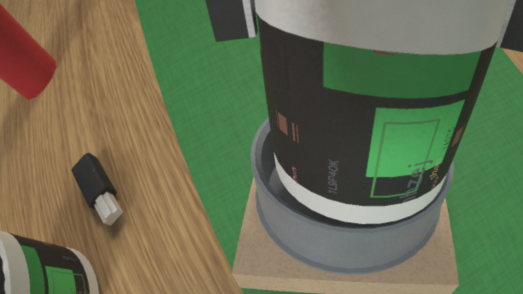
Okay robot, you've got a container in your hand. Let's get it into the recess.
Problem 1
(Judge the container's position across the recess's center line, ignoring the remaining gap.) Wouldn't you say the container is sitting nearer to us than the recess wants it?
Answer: Yes

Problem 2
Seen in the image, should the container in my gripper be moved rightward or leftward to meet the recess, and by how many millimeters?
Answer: Leftward, 3.0 mm
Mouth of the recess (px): [353, 145]
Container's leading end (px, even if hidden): [361, 155]
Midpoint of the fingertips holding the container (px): [378, 24]
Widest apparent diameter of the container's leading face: 157 px
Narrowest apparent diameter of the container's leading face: 112 px
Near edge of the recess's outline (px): [344, 222]
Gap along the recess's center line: 1.3 mm
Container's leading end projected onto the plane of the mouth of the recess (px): [360, 158]
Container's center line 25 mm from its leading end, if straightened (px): [368, 98]
